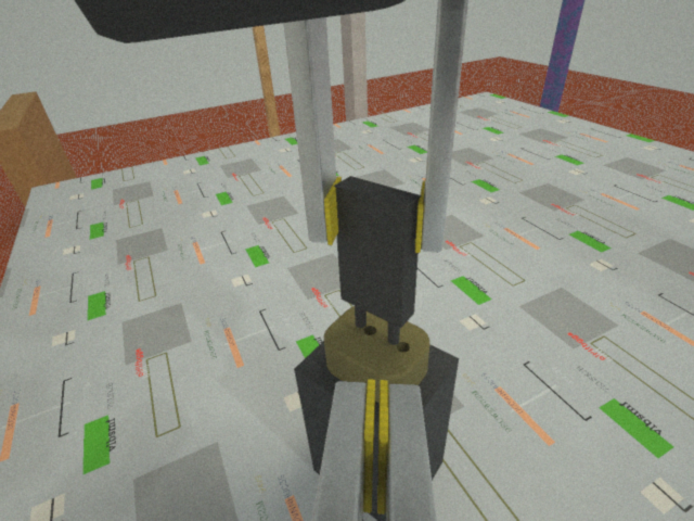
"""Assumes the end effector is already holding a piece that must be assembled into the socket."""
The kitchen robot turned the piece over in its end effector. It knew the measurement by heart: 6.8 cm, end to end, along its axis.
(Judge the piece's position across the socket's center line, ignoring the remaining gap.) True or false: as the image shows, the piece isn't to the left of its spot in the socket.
False

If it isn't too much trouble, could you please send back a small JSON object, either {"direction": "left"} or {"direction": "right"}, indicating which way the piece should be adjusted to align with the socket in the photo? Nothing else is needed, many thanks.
{"direction": "right"}

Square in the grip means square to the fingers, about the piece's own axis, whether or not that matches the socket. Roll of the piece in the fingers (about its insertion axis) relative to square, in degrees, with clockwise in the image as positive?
25°

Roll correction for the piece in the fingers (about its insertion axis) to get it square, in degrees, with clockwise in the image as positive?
-25°

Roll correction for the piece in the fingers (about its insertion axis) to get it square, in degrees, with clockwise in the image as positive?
-25°
